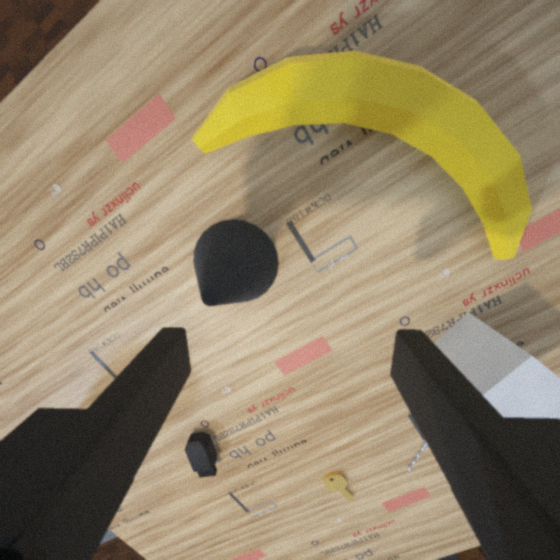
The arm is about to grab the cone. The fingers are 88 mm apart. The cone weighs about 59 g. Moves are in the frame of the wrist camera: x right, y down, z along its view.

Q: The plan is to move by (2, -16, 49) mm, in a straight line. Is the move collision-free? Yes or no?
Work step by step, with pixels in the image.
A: Path of the gripper's tip: (289, 352) to (289, 304)
Height above the table: 76 mm to 24 mm
After 32 mm, a finger hits the cone at (206, 298).
Answer: No

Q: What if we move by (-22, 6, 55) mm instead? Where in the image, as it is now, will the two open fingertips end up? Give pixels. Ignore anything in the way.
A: (184, 337) and (321, 338)

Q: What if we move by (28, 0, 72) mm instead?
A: (263, 324) and (390, 325)
